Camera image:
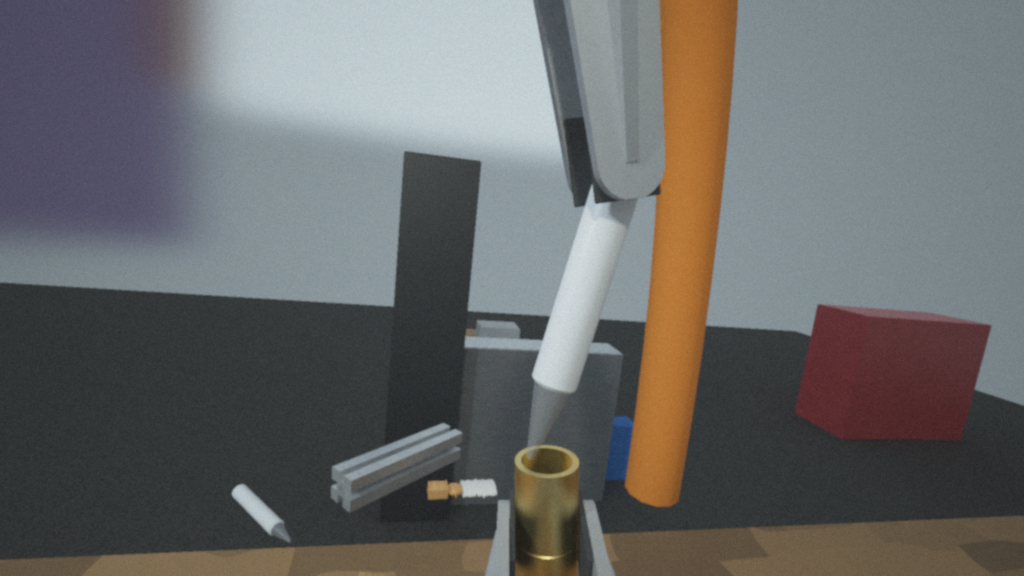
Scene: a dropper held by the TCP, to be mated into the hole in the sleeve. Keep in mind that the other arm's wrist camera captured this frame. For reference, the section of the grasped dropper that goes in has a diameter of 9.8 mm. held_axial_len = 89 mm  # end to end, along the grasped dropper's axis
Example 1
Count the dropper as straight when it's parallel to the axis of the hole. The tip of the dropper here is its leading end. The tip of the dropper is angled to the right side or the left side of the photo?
It is angled to the left side.

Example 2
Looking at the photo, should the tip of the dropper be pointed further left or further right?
It should be pointed further right.

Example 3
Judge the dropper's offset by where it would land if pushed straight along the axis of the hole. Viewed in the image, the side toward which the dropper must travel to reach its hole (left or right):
Right

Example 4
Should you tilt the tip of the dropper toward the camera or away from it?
away

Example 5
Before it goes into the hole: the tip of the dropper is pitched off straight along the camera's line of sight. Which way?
Toward the lens

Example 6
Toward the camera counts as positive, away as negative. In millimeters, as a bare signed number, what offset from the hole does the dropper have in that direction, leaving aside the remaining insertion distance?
1.3
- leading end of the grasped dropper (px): (530, 457)
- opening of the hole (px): (546, 460)
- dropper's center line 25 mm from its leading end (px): (558, 368)
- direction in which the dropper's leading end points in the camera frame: [-0.29, 0.95, 0.11]
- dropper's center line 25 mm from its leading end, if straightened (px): (530, 365)
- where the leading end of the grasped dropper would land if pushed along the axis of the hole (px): (530, 462)
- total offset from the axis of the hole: 4.6 mm
